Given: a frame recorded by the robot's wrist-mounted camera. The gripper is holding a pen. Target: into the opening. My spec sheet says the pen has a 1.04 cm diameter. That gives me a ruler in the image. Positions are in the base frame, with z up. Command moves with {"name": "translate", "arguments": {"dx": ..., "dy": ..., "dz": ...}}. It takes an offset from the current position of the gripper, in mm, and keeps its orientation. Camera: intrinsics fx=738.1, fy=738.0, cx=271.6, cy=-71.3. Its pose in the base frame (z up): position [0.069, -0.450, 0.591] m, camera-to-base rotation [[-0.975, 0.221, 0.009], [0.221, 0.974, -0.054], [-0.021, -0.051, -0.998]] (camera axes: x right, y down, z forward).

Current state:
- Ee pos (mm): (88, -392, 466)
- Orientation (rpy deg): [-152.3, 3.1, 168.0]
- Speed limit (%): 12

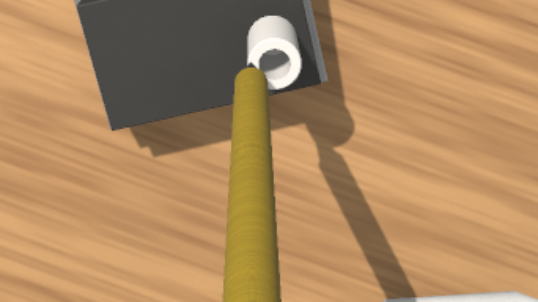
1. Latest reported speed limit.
12%
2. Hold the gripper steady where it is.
{"name": "translate", "arguments": {"dx": 0, "dy": 0, "dz": 0}}
